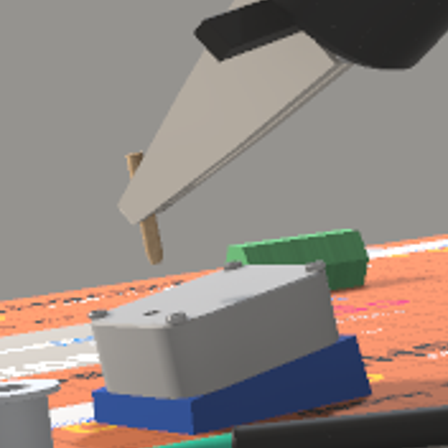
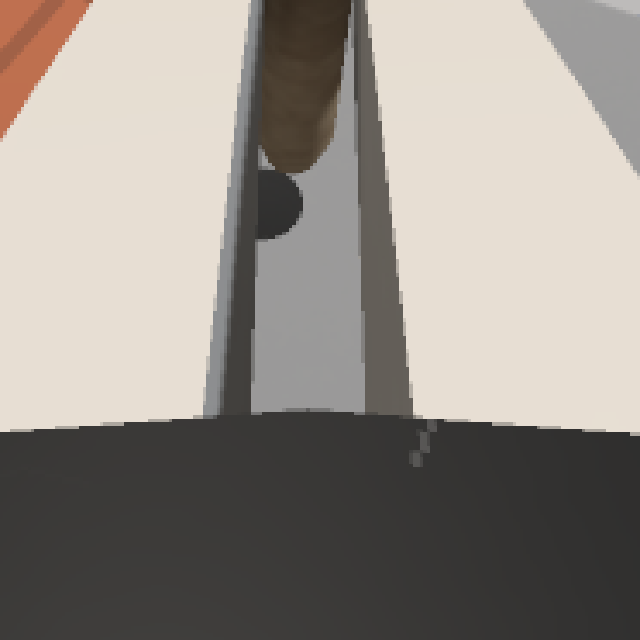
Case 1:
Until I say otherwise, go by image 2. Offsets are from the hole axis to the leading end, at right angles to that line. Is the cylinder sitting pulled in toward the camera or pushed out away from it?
Pulled in toward the camera, 4.6 mm.
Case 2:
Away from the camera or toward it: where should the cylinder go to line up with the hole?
Away from it
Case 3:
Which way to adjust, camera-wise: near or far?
Far.
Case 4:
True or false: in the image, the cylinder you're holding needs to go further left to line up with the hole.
True
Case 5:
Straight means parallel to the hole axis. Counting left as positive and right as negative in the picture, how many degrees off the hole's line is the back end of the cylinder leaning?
-3°
